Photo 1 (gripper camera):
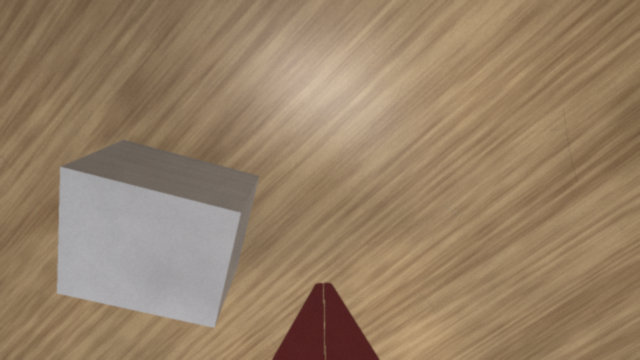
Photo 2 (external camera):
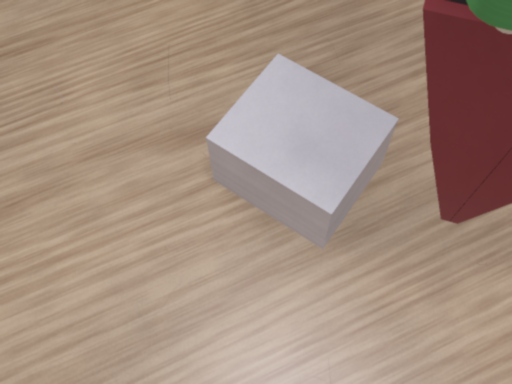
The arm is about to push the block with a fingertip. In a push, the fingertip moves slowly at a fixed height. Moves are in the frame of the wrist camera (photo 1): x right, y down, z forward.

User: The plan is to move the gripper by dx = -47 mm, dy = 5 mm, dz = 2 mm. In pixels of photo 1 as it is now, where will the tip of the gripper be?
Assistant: (190, 298)

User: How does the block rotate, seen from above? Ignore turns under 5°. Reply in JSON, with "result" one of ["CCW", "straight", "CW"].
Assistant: {"result": "CW"}
